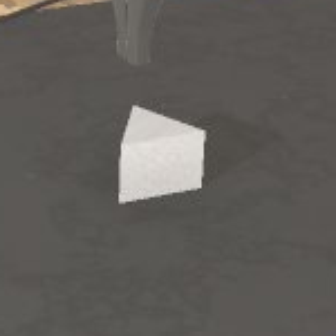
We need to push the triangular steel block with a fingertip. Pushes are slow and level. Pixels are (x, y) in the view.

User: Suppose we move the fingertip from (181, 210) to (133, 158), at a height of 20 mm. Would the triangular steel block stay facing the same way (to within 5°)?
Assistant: No
